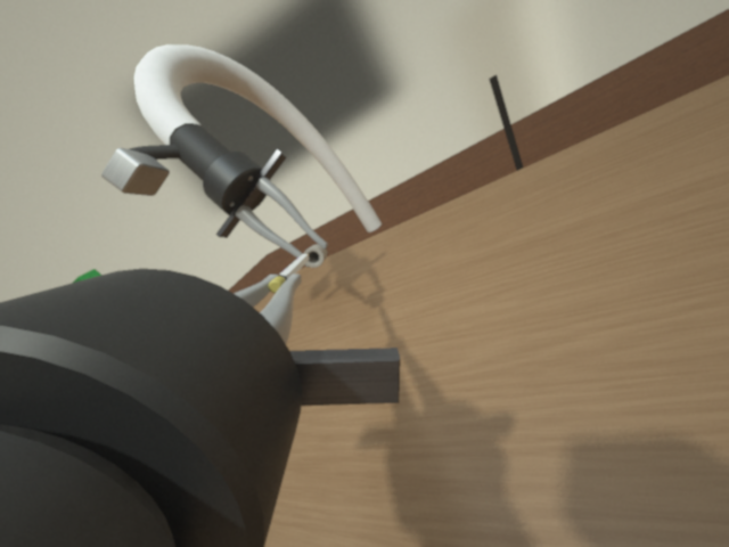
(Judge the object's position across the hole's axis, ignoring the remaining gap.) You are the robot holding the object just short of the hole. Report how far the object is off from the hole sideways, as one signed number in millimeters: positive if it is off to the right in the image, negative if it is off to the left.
-2.4 mm
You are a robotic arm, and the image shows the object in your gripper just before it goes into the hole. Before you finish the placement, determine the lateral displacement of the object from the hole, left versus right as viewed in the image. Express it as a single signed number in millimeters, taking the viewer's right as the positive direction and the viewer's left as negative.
-2.4 mm
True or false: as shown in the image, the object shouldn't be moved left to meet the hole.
True
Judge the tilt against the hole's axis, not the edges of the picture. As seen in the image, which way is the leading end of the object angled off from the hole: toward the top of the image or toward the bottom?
top
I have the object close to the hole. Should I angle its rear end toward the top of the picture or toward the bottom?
Top
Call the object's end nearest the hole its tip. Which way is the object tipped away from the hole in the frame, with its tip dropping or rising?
rising
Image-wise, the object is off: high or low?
High
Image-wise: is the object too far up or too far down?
Too far up
